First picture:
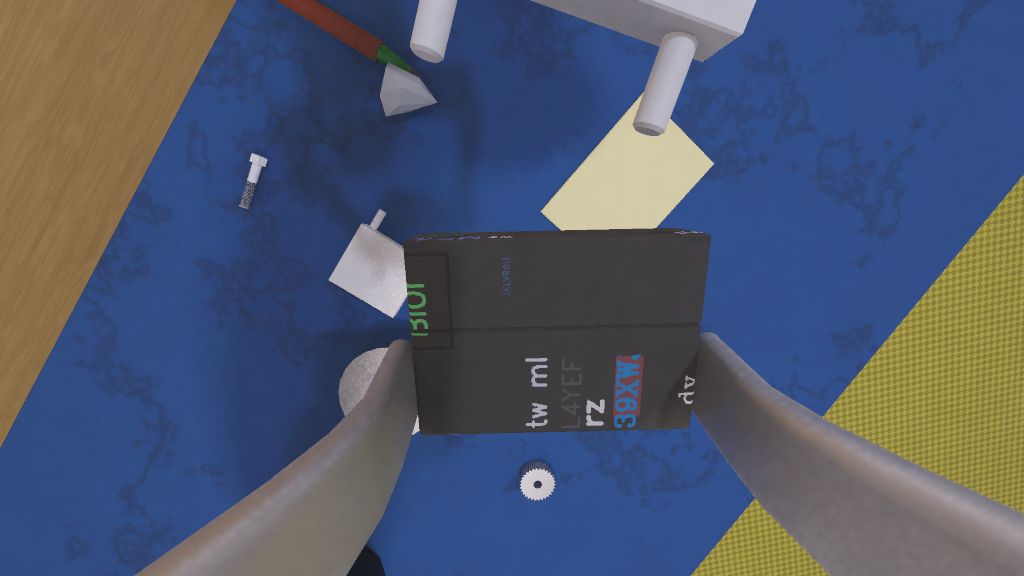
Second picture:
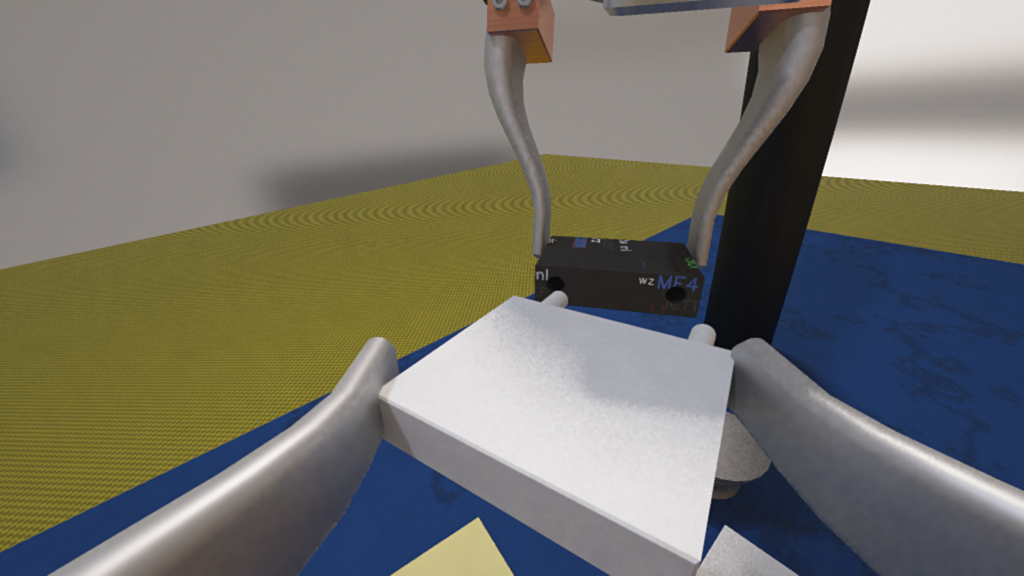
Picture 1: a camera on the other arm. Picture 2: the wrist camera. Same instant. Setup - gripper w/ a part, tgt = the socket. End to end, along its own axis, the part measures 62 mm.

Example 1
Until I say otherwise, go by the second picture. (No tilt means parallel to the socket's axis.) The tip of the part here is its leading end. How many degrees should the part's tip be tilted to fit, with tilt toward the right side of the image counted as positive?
-18°

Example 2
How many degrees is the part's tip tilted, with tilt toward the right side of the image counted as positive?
18°

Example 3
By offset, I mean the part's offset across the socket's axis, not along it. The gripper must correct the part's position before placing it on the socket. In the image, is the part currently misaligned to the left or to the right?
To the right

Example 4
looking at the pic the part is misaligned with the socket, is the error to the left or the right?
to the right

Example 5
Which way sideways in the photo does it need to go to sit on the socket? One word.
left

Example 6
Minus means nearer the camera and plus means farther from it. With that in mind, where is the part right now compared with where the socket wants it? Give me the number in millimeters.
-2.5 mm
